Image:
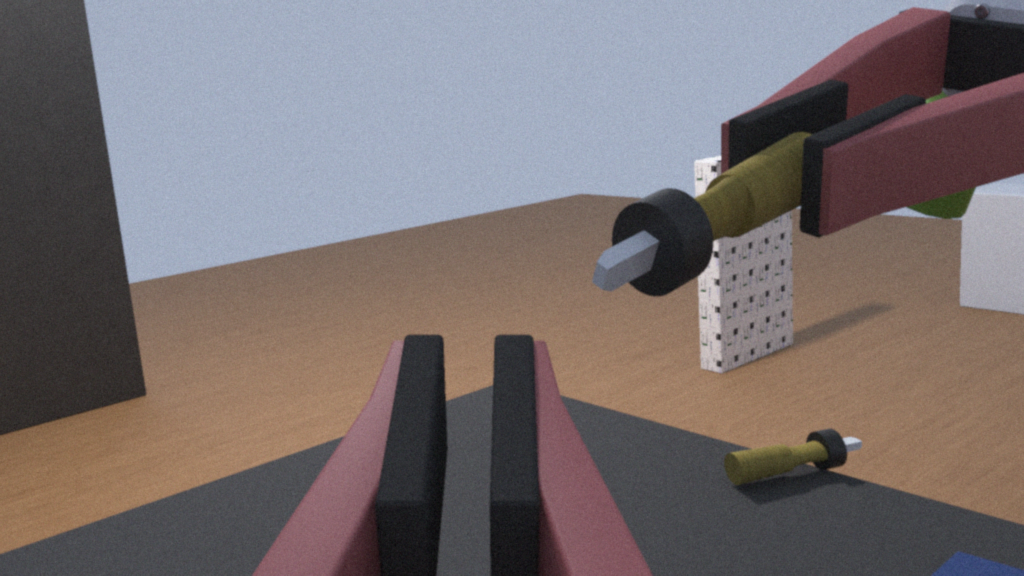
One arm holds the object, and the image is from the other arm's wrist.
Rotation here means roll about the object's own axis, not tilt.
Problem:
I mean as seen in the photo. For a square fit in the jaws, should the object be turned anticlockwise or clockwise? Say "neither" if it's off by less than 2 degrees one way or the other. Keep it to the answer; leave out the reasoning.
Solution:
anticlockwise
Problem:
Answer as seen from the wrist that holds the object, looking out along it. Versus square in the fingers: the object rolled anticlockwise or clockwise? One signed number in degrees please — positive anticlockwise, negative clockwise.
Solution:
+19
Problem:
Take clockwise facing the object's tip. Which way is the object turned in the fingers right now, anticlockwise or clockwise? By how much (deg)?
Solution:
clockwise, 19 degrees
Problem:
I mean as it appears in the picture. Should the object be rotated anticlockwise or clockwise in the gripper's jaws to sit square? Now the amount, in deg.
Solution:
anticlockwise, 19 degrees
